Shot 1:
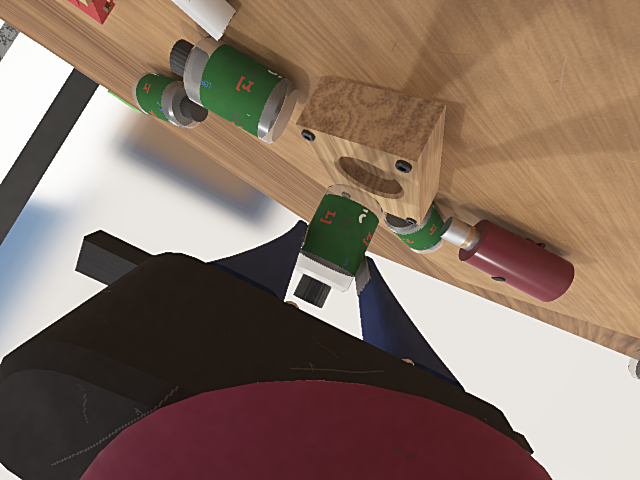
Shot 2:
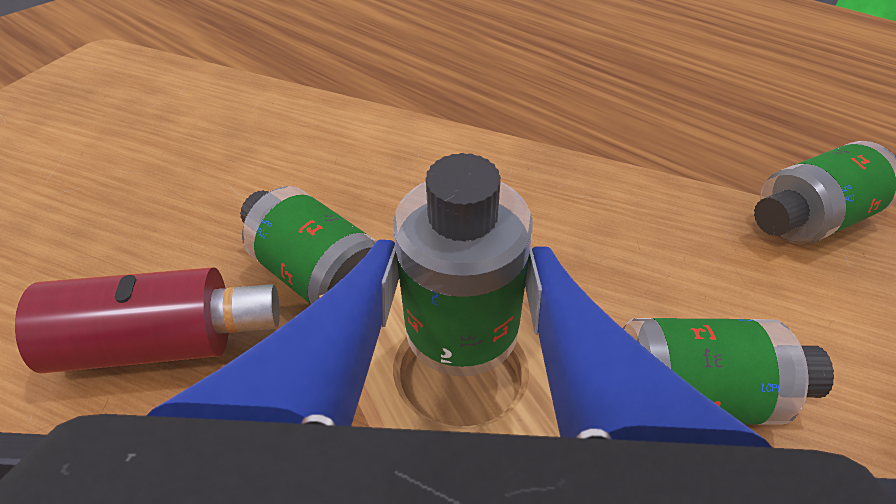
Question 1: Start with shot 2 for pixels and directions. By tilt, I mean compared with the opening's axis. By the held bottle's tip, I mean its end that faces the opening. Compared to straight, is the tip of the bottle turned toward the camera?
No
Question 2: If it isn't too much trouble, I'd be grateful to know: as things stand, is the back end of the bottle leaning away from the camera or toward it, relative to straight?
Toward
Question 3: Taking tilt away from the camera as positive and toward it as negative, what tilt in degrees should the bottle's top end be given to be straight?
+5°
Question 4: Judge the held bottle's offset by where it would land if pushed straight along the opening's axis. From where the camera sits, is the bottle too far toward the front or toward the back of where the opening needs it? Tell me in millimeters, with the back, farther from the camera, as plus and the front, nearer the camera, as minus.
+6 mm
